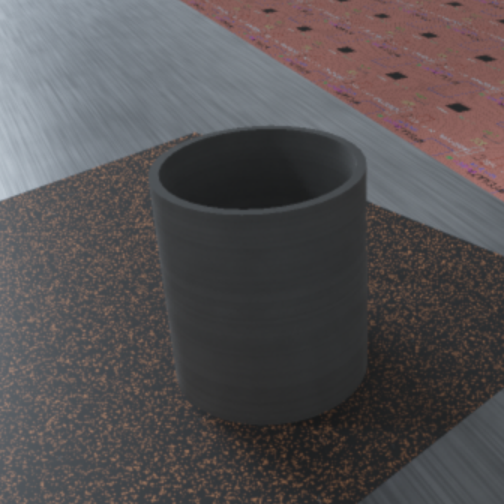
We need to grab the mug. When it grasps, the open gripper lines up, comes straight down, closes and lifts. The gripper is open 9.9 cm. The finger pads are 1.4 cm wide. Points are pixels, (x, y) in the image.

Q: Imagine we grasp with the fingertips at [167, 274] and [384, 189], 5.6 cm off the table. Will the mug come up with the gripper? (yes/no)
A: yes
